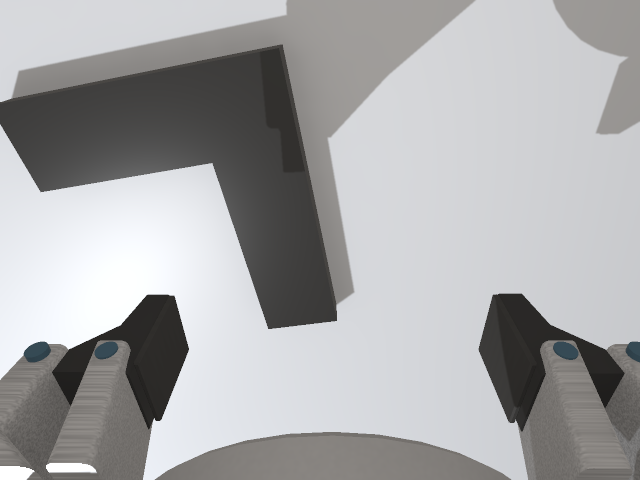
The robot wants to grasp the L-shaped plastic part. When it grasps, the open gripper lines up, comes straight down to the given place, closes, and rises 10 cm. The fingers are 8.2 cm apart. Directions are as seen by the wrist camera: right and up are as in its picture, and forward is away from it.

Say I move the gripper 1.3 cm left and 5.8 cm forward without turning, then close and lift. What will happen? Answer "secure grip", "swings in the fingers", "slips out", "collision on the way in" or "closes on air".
secure grip

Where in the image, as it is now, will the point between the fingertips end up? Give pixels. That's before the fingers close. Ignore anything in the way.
(295, 292)
